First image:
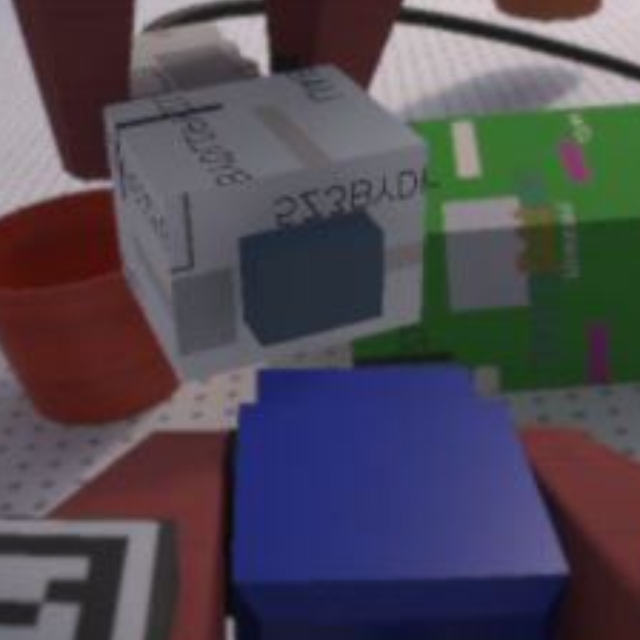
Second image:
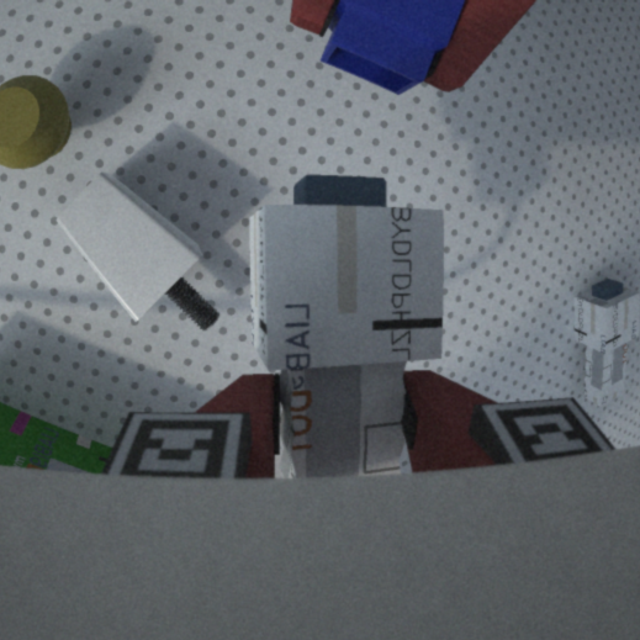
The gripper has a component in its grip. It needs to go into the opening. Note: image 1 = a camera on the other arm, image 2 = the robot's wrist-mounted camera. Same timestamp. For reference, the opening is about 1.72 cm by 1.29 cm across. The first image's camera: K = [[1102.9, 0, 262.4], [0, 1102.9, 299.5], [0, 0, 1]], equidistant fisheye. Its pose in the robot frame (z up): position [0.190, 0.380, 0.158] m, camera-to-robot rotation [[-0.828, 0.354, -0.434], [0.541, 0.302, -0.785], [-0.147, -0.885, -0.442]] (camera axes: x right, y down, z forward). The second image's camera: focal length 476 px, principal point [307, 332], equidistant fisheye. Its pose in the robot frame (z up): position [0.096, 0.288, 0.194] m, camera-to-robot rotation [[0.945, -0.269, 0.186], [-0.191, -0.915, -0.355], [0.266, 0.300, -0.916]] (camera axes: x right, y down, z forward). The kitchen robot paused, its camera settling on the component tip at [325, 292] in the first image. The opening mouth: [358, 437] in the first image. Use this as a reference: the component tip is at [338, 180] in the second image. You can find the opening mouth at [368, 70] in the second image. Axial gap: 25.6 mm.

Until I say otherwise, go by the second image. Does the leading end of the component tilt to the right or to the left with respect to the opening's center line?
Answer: Left

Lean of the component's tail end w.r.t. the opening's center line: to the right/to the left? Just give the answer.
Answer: Right

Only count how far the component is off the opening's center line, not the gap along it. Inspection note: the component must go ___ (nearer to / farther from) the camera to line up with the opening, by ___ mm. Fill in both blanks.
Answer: Farther from, 4.1 mm

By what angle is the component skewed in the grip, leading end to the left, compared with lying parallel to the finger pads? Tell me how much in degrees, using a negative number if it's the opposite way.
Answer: 0.0

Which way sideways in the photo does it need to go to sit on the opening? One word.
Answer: left

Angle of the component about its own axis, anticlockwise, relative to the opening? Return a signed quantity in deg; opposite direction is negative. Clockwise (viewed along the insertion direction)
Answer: -4.0

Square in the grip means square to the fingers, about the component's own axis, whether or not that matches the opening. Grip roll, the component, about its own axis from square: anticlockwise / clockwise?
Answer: Clockwise

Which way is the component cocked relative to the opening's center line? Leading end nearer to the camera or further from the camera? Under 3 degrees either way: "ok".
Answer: Further

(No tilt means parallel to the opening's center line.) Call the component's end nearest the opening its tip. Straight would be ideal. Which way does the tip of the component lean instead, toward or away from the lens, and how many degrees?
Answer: Away from the lens, 5.7°
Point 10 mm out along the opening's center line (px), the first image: [351, 389]
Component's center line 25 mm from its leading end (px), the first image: [250, 199]
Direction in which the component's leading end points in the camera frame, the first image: [0.36, 0.51, -0.78]
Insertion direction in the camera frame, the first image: [0.00, 0.41, -0.91]
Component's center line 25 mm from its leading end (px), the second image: [339, 302]
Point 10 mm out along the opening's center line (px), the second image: [351, 110]
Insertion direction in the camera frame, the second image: [0.36, -0.90, -0.24]
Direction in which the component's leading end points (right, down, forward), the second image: [-0.01, -0.99, -0.16]
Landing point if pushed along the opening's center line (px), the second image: [382, 69]
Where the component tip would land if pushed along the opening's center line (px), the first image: [339, 398]
